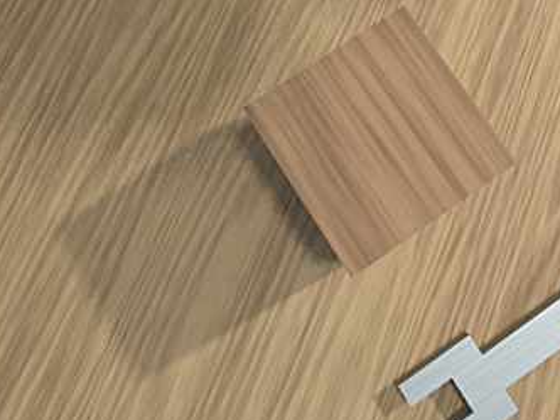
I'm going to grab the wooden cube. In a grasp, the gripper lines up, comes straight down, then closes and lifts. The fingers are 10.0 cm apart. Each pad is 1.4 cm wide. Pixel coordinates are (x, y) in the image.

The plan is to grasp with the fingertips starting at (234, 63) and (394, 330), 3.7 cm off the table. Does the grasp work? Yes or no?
Yes
